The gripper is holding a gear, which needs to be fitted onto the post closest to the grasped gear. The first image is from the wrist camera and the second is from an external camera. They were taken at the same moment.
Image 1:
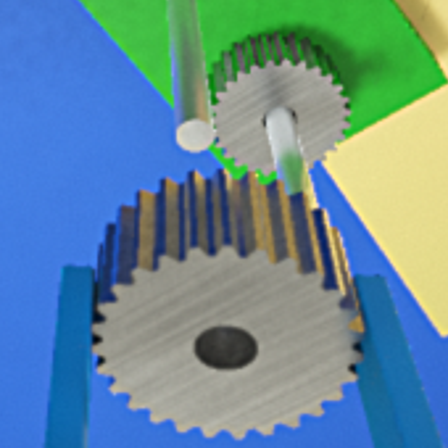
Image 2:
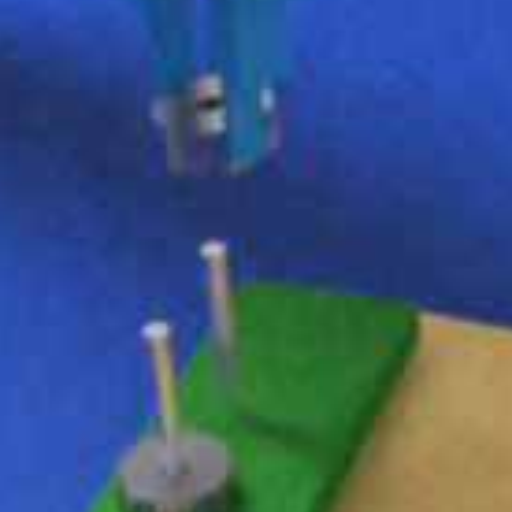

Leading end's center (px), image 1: (220, 264)
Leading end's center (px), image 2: (218, 145)

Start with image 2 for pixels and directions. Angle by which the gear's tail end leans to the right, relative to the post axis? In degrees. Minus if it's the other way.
-2

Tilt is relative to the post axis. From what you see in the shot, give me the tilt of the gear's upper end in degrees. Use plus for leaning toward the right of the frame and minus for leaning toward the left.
-2°
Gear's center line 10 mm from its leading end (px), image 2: (213, 112)
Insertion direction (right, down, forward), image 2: [0.03, 0.84, 0.54]
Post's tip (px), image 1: (195, 135)
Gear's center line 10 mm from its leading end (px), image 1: (224, 329)

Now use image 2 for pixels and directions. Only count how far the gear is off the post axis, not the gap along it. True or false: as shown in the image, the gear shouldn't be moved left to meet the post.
False

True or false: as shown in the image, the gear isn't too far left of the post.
True
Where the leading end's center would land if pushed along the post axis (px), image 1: (202, 114)
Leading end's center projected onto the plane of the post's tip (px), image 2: (229, 245)
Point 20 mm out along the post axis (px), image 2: (206, 188)
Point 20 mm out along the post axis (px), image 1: (204, 221)

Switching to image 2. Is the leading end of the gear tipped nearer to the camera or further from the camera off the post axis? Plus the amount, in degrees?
Nearer, 1°

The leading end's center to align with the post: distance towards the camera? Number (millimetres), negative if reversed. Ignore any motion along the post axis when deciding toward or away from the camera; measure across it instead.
1.1

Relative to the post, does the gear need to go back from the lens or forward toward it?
Forward toward the lens, 1.1 mm.
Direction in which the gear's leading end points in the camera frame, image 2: [0.07, 0.85, 0.52]
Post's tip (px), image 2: (213, 249)

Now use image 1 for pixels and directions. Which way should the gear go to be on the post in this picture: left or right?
left

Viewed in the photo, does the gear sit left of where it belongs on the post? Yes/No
No
